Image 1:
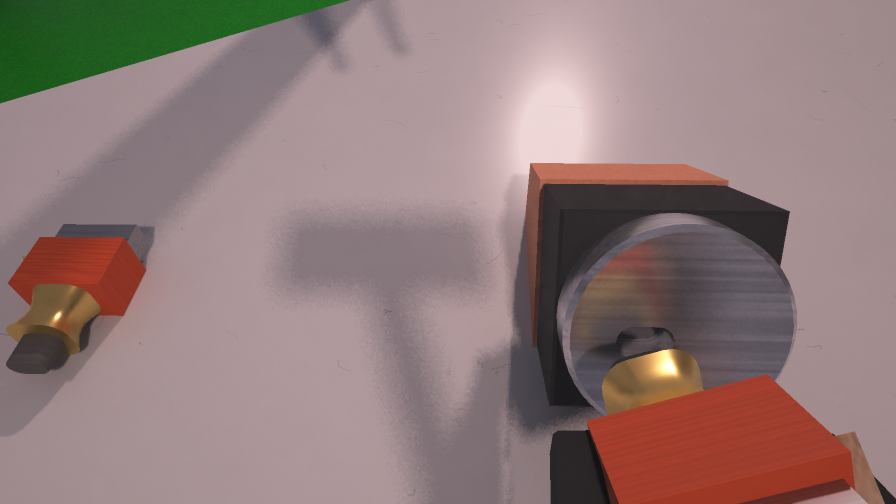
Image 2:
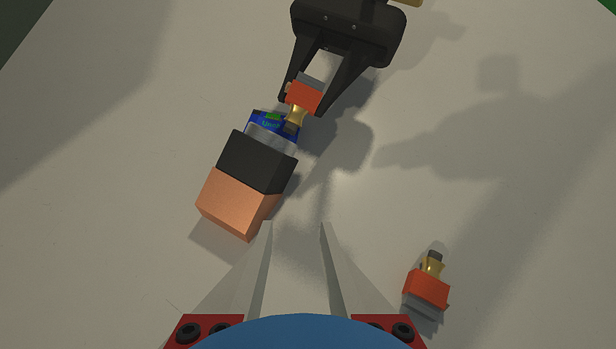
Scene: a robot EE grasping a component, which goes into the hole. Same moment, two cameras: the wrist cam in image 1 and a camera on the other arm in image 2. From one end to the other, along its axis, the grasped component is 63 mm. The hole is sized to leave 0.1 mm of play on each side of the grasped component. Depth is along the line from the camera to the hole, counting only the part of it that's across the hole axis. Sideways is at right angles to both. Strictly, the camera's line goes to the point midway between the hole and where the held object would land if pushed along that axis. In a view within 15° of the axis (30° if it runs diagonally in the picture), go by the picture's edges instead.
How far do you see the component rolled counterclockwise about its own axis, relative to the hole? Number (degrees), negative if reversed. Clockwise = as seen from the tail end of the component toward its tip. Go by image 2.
17

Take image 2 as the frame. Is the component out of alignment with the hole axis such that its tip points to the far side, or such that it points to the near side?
Near side

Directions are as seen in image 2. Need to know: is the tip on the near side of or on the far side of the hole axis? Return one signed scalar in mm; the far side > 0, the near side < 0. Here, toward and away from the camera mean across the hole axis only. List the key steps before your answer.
Image 2: tip at (288, 133), hole at (281, 137)
Image 1: tip at (637, 368), hole at (645, 342)
Let g be the gap along the axis, d the offset away from image 2's camera, and s the offset to the right in image 2
s ≈ 4.4 mm
In image 2 it looks 7.0 mm out along the axis: 1.0 g - 0.02 d = 7.0
In image 1 it looks 4.4 mm out along the axis: 0.49 g + 0.85 d - 0.21 s = 4.4
Solving: g = 7.0 mm, d = 2.2 mm
Answer: 2.2

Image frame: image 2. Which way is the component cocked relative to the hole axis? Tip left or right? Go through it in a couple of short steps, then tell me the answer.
Tip at (288, 133)
50 mm back along its center line: (307, 90)
If it were straight, that would be at (309, 91)
The difference has a component of 2.3 px left
At about 0.95 px/mm, that's 2.3 / 0.95 = 2.4 mm
Its tail end leans asin(2.4 / 50) = 3° that way, so its tip points right
Answer: Right

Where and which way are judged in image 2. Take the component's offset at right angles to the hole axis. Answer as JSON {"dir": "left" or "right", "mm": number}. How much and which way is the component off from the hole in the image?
{"dir": "right", "mm": 4.4}

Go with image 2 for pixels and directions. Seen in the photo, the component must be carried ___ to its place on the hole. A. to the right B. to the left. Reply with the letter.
B

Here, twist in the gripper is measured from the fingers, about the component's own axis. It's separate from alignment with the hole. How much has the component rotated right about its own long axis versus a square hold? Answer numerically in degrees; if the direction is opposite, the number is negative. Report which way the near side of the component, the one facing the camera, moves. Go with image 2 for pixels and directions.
17

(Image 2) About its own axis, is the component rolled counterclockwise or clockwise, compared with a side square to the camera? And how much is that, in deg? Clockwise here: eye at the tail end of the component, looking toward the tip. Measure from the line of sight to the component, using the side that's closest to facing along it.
Unclear from this view: somewhere between 10 deg clockwise and 26 deg counterclockwise. I'd look again from closer, or from another side.

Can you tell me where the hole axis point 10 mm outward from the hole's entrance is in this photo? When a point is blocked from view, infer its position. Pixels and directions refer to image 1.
(656, 360)

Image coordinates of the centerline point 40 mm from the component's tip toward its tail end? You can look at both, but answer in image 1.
(709, 480)

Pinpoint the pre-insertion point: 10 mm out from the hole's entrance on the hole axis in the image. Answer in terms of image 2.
(285, 128)

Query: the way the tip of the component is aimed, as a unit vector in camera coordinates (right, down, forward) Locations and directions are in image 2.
[-0.40, 0.91, 0.03]

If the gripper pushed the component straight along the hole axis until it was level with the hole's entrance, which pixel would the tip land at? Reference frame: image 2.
(285, 139)

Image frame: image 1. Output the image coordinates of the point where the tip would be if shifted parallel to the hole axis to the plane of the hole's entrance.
(630, 355)
